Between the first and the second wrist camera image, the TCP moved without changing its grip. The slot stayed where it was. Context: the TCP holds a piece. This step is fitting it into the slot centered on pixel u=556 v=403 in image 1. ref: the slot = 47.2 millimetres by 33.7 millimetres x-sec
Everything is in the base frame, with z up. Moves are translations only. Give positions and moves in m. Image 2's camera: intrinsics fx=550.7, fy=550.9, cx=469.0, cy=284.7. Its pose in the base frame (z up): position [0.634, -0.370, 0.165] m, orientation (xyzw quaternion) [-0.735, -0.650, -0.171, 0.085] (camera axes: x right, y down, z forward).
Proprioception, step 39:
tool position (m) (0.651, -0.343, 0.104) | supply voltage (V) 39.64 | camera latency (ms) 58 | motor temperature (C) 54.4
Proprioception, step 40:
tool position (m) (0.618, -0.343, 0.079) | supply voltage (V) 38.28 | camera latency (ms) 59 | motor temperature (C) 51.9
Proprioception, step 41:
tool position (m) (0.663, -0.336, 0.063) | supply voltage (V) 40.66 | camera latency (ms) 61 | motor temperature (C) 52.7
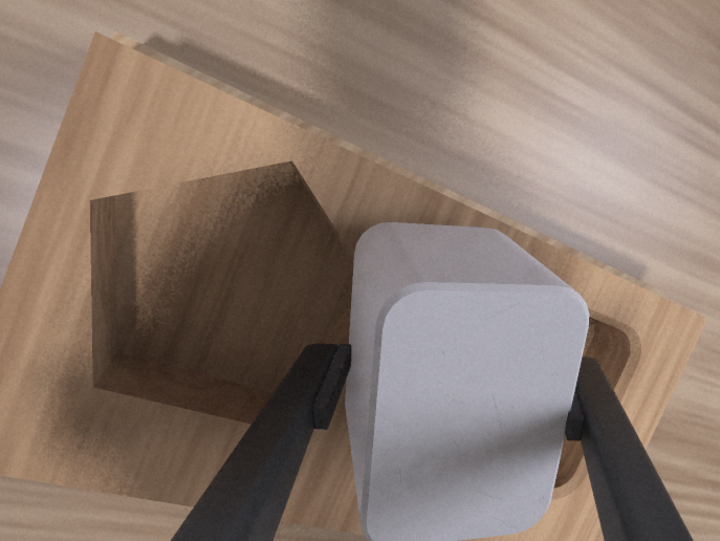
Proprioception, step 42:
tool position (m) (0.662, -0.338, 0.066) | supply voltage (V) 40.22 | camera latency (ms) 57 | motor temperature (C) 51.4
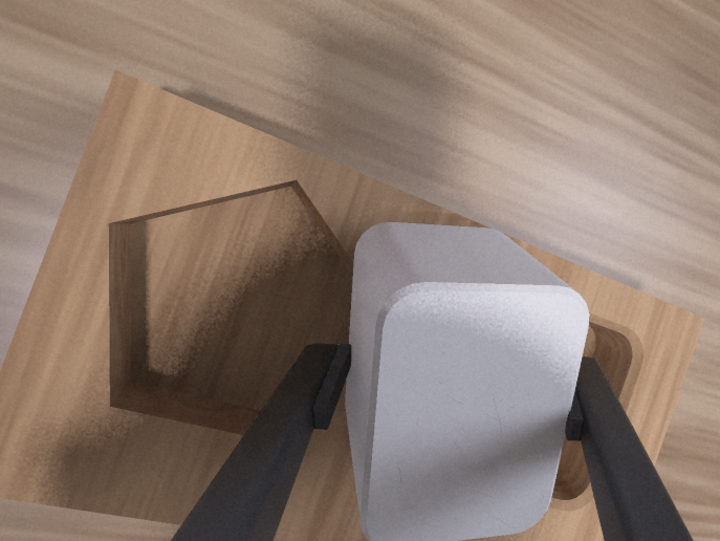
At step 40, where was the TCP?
(0.618, -0.343, 0.079)
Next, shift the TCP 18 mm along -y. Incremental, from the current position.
(0.000, -0.018, 0.000)
